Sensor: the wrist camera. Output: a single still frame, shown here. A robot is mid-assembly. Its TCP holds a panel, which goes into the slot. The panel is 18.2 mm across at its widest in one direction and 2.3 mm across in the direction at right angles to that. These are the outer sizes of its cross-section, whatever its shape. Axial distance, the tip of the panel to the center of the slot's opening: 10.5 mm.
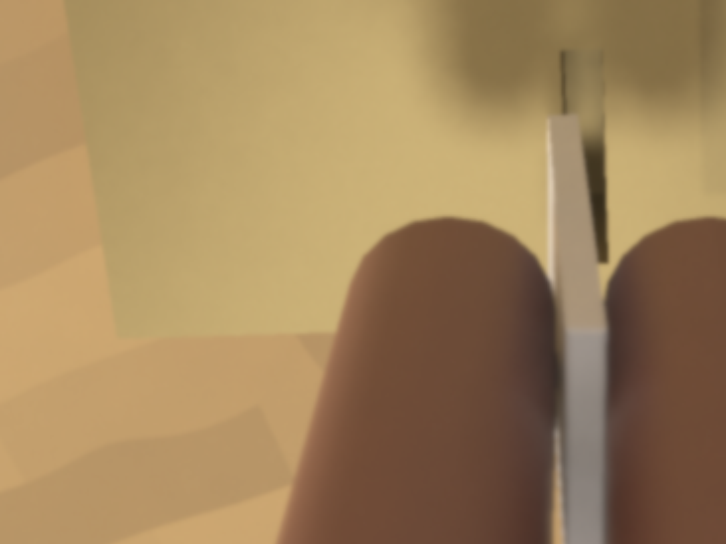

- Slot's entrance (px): (585, 159)
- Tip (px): (563, 224)
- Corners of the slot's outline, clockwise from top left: (559, 50), (602, 48), (609, 263), (568, 265)
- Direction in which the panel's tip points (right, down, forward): [-0.04, -0.36, 0.93]
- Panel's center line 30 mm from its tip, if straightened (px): (558, 414)
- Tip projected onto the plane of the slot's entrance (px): (564, 174)

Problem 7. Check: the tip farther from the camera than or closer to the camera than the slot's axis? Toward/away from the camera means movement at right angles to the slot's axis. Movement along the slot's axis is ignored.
Farther

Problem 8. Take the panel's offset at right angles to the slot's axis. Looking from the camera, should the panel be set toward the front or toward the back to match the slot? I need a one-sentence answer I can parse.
It should be set toward the front.

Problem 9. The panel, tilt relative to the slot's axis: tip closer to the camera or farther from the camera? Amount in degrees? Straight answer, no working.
Farther, 2°

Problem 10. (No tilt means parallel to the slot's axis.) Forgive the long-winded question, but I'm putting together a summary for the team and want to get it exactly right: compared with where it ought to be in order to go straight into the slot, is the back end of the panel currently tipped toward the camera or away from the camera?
Toward

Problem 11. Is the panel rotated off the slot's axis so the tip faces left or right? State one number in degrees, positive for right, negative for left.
-2

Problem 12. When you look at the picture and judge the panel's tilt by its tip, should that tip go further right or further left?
The tip should go further right.

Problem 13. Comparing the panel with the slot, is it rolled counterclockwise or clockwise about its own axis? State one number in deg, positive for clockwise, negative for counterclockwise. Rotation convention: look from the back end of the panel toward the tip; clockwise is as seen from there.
2

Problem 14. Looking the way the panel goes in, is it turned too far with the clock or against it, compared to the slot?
With it
